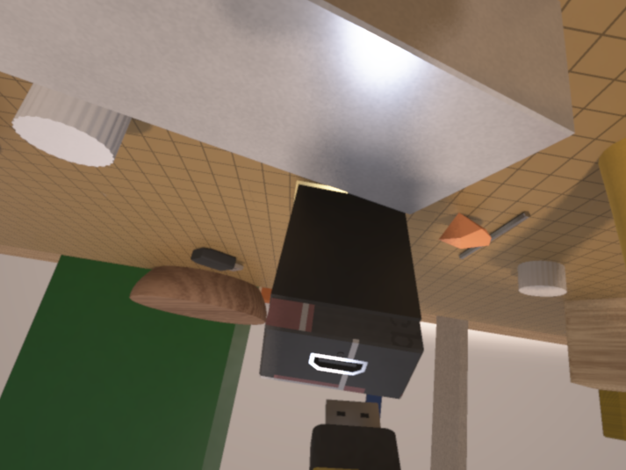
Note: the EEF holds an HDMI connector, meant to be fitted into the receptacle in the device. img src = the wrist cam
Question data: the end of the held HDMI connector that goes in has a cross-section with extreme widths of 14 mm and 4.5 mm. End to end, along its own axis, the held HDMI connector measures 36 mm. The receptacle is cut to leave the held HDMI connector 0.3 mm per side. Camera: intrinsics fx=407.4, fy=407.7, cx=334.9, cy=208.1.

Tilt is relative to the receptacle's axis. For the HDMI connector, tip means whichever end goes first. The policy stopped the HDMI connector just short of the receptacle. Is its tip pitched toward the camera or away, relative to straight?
Its tip is pitched away from the camera.
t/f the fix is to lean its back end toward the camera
false
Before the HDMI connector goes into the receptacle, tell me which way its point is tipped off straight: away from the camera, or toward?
Away
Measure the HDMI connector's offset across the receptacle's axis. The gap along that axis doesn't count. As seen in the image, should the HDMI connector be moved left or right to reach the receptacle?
Left
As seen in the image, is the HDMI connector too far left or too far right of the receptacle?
Too far right
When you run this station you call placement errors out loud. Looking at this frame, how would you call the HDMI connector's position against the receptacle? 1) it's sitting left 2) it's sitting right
2
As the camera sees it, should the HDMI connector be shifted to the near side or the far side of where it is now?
the near side
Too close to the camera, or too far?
Too far.
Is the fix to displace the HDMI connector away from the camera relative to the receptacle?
No
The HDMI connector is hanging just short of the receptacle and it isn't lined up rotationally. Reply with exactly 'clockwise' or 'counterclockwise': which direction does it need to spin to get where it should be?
clockwise
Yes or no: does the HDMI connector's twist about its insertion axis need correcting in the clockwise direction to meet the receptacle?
Yes
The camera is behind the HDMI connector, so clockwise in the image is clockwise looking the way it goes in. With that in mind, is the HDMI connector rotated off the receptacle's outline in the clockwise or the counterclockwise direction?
It's rotated off in the counterclockwise direction.
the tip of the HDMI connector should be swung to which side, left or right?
right
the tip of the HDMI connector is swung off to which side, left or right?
left
